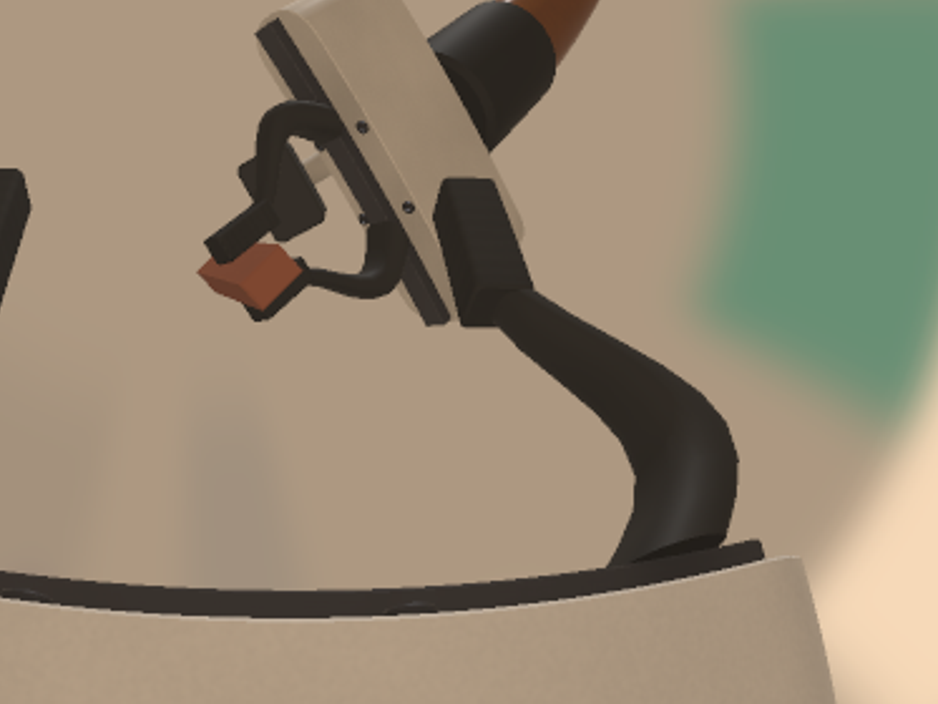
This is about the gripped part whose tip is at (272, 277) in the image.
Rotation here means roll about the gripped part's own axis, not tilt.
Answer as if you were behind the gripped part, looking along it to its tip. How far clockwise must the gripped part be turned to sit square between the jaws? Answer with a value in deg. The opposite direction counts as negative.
-10
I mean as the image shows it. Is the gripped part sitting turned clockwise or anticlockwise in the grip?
anticlockwise
